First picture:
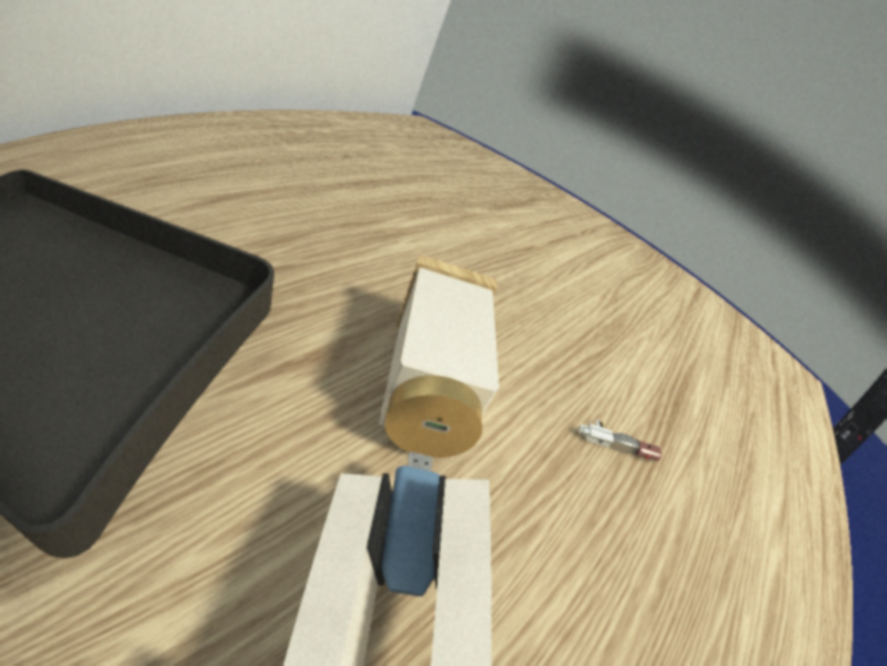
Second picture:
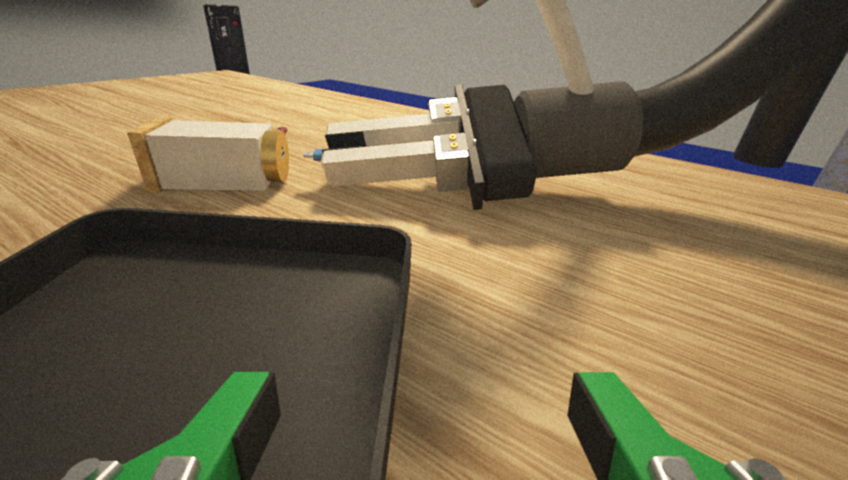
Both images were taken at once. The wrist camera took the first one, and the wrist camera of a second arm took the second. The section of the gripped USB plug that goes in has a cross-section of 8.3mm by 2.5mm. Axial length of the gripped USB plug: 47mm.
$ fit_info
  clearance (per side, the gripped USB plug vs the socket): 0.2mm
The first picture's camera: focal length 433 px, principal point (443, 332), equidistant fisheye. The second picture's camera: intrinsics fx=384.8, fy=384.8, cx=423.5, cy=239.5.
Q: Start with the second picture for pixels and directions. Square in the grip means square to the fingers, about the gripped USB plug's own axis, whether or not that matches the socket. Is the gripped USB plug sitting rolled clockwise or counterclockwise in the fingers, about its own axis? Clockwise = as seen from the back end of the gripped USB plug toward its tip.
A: clockwise
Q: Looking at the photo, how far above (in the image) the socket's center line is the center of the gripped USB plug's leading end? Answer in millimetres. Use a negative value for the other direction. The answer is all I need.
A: -0.1
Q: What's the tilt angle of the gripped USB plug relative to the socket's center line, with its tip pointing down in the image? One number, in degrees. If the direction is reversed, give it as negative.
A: 0
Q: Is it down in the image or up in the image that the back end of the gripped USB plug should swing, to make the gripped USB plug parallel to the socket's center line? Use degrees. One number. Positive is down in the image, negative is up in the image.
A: 0
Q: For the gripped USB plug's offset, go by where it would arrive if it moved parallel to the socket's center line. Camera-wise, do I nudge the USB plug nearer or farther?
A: farther
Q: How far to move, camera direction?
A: 5.0 mm away from the camera.
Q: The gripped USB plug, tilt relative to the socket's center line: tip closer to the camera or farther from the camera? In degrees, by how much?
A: 0 deg
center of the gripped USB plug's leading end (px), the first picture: (420, 456)
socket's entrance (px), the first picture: (436, 426)
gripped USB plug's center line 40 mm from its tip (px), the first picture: (409, 568)
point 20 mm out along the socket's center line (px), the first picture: (432, 472)
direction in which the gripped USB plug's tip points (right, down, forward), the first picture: [0.05, -0.60, 0.80]
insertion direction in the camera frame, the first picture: [0.05, -0.60, 0.80]
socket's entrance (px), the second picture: (282, 153)
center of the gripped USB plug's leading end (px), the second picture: (304, 154)
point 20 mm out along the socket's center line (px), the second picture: (311, 154)
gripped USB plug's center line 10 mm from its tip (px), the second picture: (318, 154)
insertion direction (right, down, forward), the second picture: [-0.99, 0.00, -0.10]
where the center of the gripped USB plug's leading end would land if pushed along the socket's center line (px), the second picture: (281, 154)
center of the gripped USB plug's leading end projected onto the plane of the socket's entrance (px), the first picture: (424, 420)
